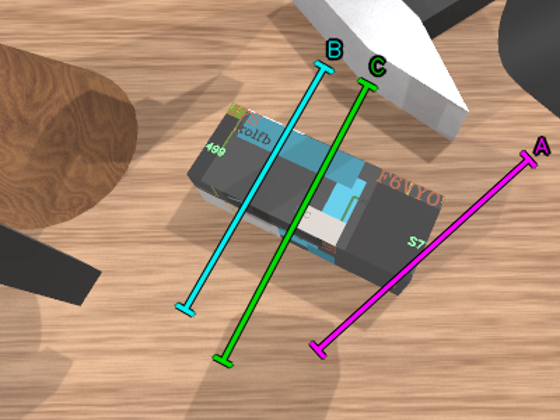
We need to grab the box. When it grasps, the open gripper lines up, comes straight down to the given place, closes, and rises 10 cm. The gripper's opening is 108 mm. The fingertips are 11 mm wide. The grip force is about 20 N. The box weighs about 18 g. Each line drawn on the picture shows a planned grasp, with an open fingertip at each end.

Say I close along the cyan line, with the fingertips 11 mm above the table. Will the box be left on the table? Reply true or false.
false
